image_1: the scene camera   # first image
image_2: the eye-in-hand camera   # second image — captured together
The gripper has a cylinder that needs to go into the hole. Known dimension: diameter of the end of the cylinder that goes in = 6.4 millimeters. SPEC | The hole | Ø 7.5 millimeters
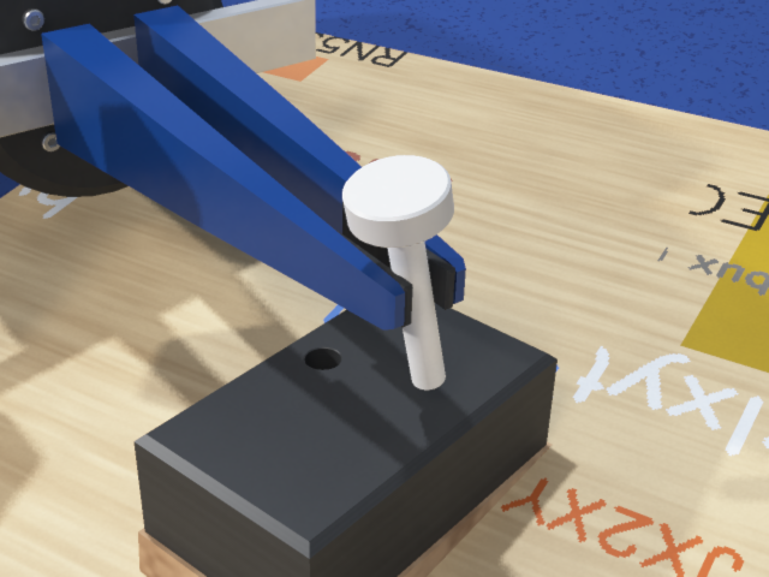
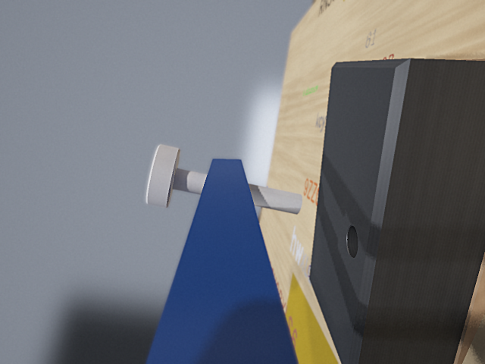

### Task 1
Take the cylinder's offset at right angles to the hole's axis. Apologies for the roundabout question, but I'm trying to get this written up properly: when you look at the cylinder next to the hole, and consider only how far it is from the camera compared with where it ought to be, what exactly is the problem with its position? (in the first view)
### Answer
It's too close to the camera

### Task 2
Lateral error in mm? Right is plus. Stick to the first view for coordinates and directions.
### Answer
20.9 mm

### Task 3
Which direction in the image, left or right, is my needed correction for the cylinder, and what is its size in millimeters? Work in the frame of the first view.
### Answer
Left, 20.9 mm

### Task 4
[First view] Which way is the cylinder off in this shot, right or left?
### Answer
It's off to the right.

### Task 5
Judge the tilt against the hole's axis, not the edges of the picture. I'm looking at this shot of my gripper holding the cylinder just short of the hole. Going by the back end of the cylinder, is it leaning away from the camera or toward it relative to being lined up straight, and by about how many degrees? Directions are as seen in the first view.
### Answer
Toward the camera, 8°

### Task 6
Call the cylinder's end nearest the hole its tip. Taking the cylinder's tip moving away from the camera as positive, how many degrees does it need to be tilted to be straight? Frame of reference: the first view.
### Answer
-8°

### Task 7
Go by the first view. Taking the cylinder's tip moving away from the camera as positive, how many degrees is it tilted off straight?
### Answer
8°

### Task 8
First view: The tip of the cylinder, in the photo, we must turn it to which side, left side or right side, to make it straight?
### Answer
left
